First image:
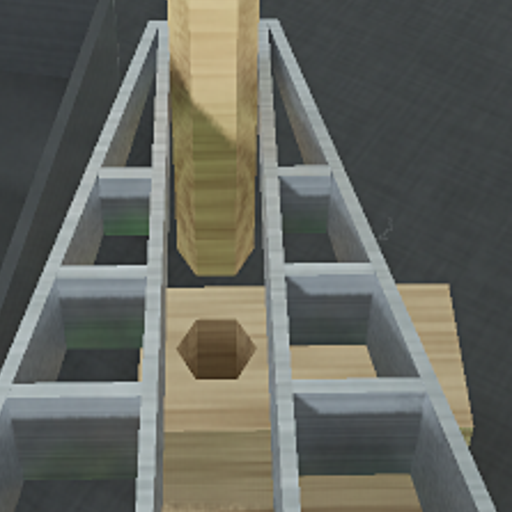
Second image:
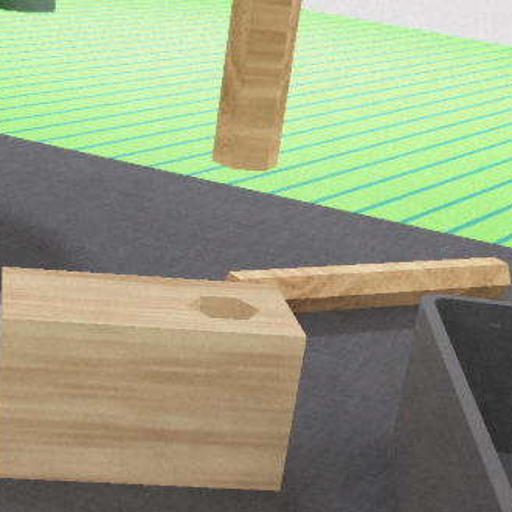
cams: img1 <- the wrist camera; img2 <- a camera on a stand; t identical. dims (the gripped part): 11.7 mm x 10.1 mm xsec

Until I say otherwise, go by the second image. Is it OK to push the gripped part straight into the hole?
Yes. It's lined up and straight, so push it straight in.
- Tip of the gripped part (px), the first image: [215, 248]
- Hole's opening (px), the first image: [216, 348]
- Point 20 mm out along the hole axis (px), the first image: [215, 275]
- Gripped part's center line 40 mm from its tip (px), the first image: [213, 59]
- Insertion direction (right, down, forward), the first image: [0.00, 0.75, 0.67]
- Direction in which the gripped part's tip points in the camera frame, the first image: [-0.01, 0.75, 0.67]
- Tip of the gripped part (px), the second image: [244, 163]
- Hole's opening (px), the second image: [224, 307]
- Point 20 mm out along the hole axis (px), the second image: [239, 201]
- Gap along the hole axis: 26.7 mm
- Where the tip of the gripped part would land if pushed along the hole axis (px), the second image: [224, 307]
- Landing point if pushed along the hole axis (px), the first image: [216, 348]
